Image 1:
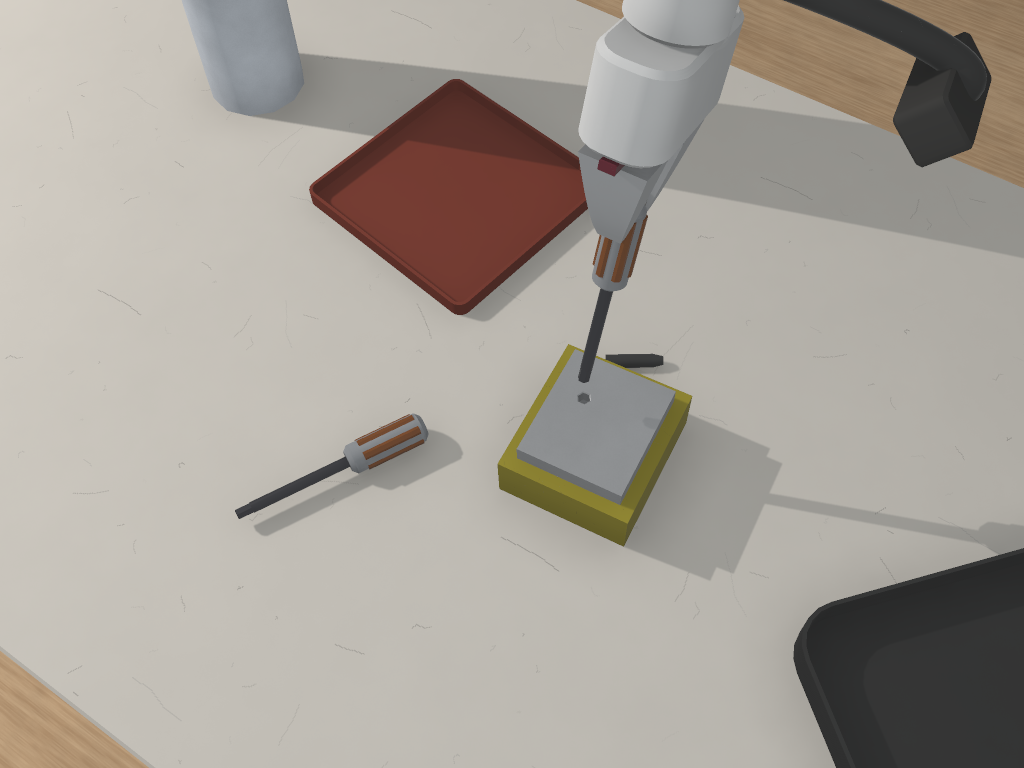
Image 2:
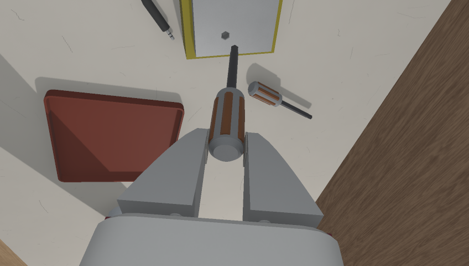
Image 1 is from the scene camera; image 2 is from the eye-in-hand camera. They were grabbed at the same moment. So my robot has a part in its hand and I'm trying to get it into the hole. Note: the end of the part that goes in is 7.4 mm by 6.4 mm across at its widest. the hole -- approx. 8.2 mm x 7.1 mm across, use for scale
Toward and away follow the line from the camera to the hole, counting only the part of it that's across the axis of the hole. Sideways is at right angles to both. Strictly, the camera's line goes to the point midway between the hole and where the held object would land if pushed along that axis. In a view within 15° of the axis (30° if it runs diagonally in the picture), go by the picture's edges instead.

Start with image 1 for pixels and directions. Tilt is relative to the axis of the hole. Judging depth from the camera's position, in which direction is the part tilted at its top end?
Away from the camera's position
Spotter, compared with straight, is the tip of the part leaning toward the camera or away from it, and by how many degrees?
Toward the camera, 14°
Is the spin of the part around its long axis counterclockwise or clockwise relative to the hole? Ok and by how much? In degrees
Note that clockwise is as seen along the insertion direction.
2° clockwise
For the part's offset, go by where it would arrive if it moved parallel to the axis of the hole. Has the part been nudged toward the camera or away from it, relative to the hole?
Toward it
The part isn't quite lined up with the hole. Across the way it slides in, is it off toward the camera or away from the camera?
toward
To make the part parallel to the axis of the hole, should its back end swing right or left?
Left
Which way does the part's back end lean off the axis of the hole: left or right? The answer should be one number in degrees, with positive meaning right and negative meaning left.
8
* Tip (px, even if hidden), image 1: (583, 379)
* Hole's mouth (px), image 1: (584, 397)
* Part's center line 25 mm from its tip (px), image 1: (591, 349)
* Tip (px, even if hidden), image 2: (234, 48)
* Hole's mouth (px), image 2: (225, 35)
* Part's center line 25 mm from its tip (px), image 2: (233, 61)
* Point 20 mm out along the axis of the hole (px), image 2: (229, 45)
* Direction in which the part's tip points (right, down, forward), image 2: [0.04, -0.68, 0.73]
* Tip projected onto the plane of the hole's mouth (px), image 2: (228, 35)
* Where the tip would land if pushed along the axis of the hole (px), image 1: (582, 401)
